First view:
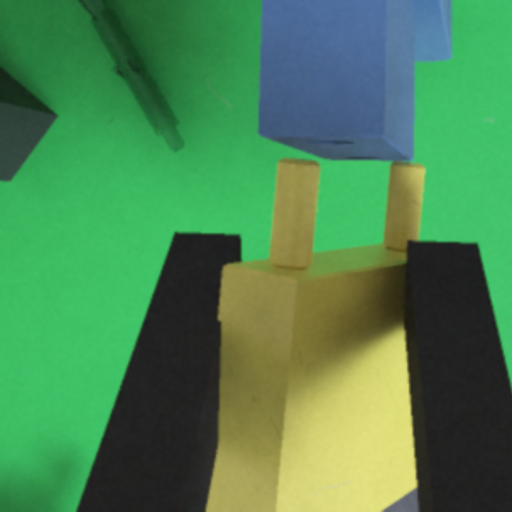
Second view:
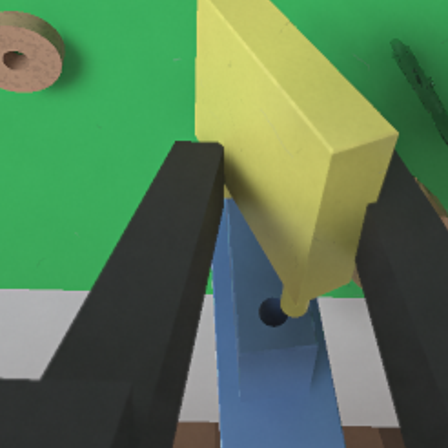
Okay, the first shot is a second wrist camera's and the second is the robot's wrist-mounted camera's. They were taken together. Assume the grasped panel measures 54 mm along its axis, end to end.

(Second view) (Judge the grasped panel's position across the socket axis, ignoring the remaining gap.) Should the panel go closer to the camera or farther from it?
Farther
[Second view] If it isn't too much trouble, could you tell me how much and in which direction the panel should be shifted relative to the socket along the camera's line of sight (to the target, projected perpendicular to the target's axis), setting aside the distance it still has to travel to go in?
1.6 mm away from the camera
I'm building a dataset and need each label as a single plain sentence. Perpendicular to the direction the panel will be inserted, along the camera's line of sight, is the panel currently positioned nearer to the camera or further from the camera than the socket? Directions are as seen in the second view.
It is positioned nearer to the camera.
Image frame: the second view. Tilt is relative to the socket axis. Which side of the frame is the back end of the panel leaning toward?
Right
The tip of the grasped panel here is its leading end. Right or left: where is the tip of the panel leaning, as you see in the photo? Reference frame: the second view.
left
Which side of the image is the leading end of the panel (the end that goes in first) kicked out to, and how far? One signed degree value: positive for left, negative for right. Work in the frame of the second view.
4.3°
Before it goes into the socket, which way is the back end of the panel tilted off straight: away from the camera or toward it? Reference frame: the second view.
The back end is tilted 5.3° away from the camera.
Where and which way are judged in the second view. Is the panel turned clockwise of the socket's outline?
No.
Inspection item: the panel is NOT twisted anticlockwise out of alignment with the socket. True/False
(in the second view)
False
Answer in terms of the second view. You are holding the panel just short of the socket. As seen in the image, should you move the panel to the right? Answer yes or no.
Yes
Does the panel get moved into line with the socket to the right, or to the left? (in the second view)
right
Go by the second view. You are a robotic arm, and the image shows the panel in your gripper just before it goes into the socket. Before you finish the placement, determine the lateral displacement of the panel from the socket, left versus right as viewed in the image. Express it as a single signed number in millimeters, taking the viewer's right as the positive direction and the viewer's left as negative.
-1.7 mm
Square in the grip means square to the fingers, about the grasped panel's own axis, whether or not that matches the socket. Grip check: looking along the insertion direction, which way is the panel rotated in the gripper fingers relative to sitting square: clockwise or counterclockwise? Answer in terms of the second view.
Counterclockwise
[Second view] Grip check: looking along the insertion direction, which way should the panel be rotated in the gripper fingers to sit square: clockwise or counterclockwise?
Clockwise
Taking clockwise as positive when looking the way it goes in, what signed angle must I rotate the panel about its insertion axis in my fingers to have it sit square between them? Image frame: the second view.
29.0°
